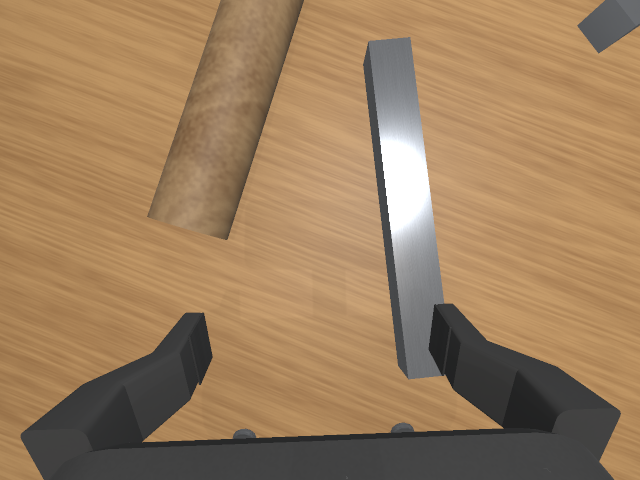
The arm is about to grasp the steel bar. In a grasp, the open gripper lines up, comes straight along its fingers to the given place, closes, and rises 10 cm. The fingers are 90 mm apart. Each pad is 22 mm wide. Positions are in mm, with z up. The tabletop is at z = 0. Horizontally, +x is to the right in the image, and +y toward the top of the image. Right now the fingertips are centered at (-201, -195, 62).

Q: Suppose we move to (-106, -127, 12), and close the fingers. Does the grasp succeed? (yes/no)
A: no
